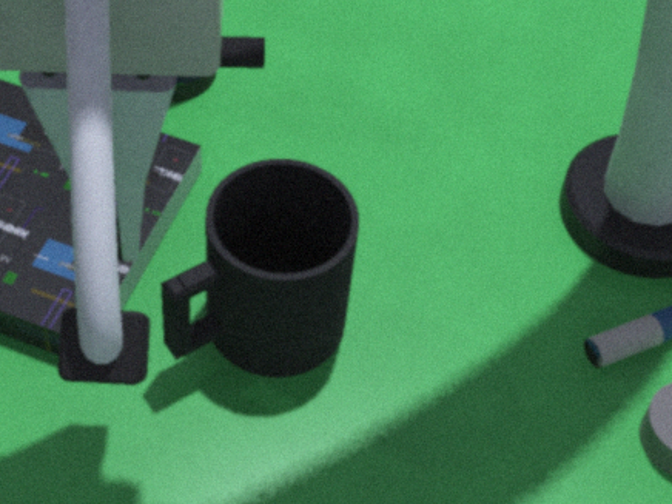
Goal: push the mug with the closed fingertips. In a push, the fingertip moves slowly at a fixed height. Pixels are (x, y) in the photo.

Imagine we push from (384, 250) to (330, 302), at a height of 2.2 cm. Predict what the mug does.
It slides, and turns clockwise by about 25° (seen from above).
